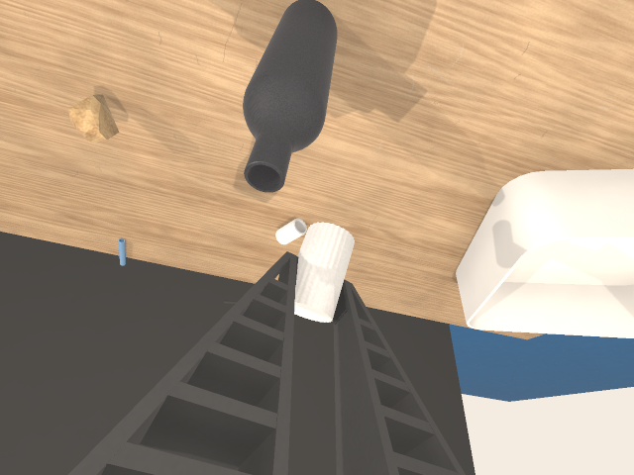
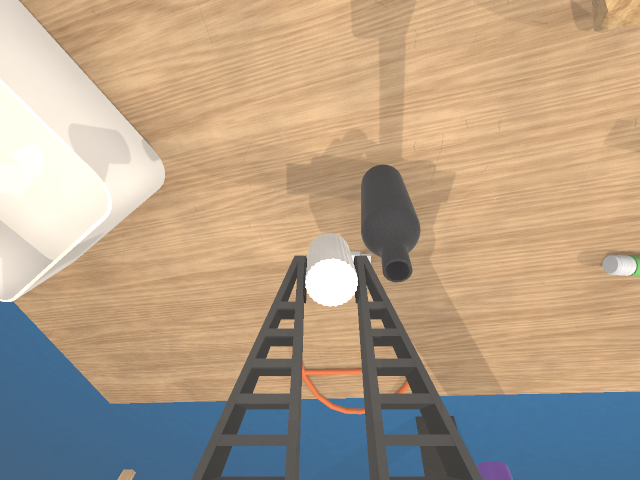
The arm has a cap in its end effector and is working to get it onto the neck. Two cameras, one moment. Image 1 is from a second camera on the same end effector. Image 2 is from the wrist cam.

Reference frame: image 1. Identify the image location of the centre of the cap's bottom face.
[331, 236]
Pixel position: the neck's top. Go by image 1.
[264, 178]
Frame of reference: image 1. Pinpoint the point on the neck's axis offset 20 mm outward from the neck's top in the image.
[248, 230]
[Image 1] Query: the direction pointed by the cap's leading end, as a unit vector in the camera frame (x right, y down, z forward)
[0.30, -0.83, 0.46]
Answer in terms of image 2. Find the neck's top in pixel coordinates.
[397, 271]
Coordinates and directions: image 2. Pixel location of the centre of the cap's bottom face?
[329, 252]
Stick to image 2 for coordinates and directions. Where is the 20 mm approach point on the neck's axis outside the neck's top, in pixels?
[403, 303]
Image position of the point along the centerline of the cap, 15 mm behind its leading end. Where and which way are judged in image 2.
[330, 267]
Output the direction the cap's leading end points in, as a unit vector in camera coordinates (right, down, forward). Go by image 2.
[0.00, -0.31, 0.95]
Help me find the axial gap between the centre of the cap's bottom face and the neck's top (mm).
3.4
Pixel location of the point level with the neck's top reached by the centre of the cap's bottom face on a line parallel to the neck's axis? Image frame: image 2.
[329, 248]
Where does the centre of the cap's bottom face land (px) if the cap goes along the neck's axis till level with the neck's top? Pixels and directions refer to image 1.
[331, 228]
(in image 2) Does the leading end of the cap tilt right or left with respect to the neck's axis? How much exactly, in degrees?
8° left
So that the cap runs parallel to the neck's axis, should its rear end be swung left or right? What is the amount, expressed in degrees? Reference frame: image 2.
8° left
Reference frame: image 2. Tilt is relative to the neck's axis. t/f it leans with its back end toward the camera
true
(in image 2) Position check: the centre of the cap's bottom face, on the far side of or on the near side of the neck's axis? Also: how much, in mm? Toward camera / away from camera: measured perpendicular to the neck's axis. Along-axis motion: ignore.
11.5 mm to the near side
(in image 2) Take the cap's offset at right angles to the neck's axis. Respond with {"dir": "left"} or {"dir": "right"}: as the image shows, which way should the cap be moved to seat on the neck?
{"dir": "right"}
